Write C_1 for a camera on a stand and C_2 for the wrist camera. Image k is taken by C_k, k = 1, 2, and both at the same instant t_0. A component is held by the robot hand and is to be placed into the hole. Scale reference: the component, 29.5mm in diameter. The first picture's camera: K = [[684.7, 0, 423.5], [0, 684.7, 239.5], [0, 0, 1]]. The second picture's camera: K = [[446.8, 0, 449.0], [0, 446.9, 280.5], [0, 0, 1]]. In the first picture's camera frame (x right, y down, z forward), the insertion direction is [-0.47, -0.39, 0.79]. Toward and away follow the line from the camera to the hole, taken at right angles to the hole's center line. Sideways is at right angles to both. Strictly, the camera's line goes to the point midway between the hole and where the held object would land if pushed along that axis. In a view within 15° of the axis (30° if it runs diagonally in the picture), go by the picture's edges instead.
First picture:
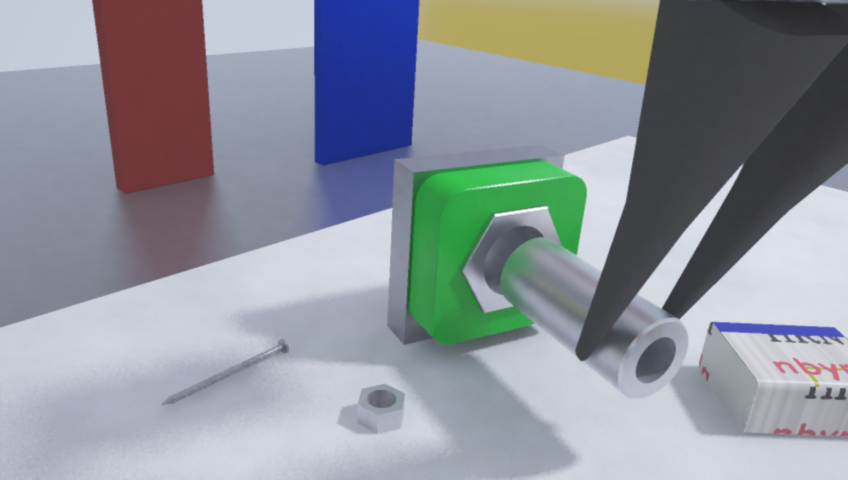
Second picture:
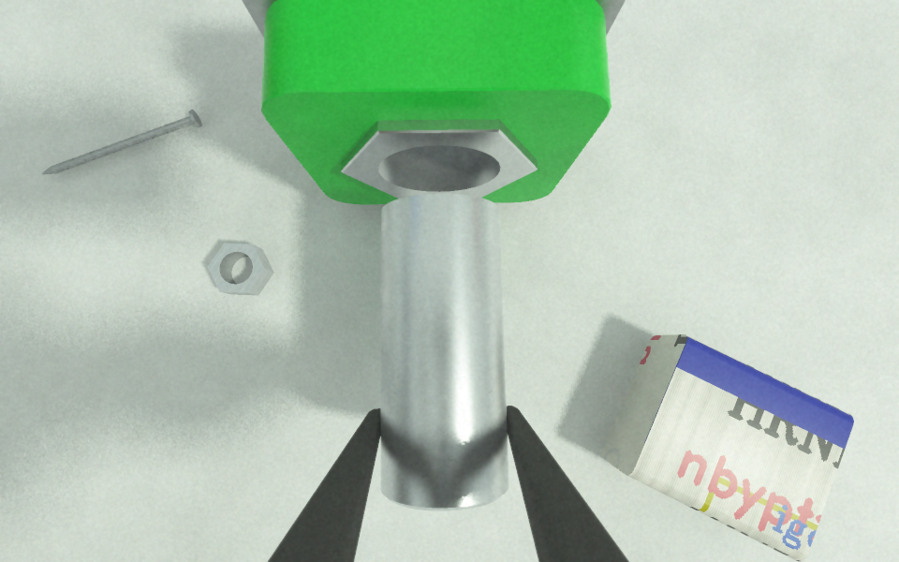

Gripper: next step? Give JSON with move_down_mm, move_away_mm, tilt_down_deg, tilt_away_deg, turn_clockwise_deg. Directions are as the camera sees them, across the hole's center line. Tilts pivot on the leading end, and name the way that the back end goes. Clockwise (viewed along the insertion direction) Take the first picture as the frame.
{"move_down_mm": 0.0, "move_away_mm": 0.0, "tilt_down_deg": 0, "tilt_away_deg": 0, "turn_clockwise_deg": 0}
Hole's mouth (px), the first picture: [515, 260]
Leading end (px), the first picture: [531, 272]
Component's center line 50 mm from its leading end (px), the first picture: [621, 335]
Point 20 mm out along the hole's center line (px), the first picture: [546, 282]
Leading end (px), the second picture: [440, 212]
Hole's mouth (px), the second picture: [439, 171]
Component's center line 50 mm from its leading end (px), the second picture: [443, 418]
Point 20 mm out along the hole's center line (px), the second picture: [440, 248]
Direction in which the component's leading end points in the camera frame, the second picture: [-0.02, -0.99, 0.13]
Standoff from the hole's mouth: 10.8 mm
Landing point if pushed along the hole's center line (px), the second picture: [439, 171]
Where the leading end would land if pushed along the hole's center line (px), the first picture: [515, 260]
